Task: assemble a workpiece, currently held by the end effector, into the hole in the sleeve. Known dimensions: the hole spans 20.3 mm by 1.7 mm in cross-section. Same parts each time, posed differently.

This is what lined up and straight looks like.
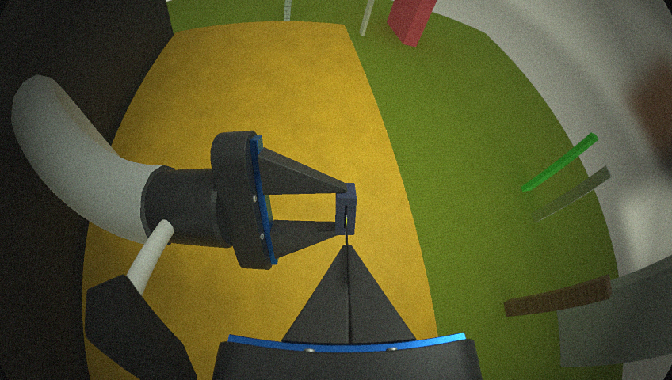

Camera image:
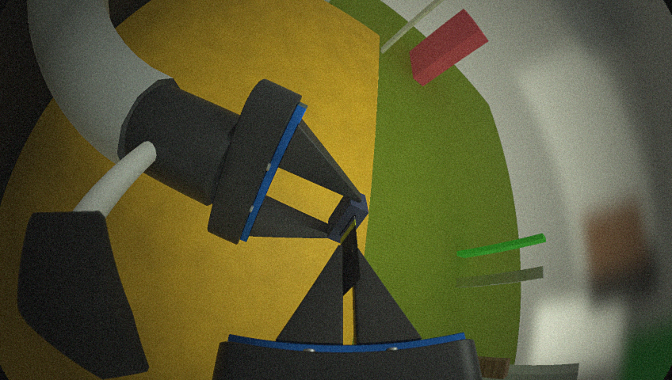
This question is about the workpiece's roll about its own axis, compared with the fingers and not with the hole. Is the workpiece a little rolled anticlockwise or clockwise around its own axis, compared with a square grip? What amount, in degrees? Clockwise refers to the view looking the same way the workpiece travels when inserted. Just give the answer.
clockwise, 28°

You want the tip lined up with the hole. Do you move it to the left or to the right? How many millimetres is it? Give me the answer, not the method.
0.0 mm

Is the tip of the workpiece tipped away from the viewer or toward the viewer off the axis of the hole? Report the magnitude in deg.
0°

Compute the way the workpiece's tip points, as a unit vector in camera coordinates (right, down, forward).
[0.01, -0.48, 0.88]

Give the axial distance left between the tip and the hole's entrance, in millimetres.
0.2 mm

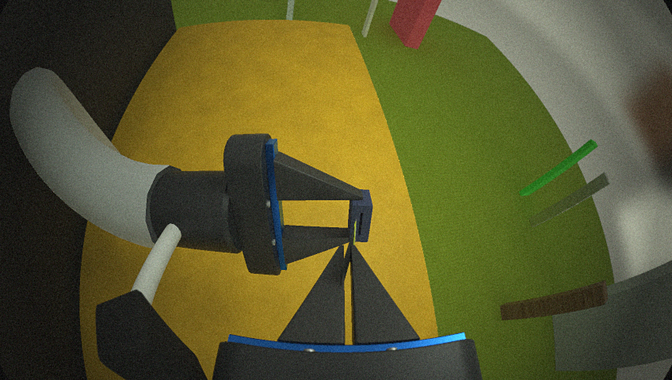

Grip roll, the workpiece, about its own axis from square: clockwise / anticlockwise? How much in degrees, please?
clockwise, 1°

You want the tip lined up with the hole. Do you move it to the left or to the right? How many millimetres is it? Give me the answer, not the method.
right, 3.8 mm

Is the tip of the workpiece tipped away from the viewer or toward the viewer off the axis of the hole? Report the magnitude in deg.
away, 11°

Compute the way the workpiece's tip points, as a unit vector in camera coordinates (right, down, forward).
[0.21, -0.32, 0.92]

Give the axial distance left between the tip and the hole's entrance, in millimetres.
6.4 mm

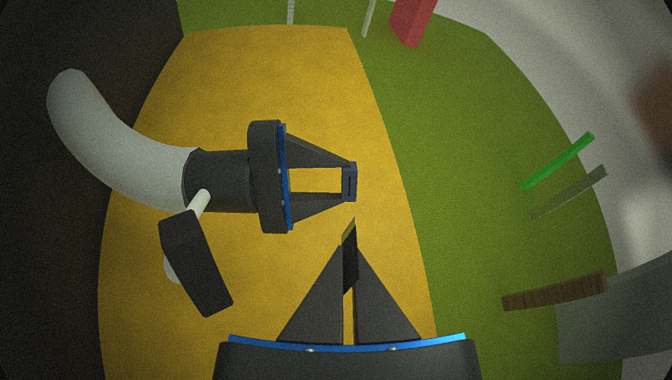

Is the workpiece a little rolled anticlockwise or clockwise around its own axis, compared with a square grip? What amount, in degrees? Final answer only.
clockwise, 27°

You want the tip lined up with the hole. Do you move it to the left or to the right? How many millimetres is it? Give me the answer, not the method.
right, 2.8 mm

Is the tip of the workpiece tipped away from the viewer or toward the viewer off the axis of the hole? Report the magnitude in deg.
0°

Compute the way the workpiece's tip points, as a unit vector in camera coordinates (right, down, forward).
[0.02, -0.48, 0.88]

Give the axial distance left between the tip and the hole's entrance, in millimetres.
65.7 mm
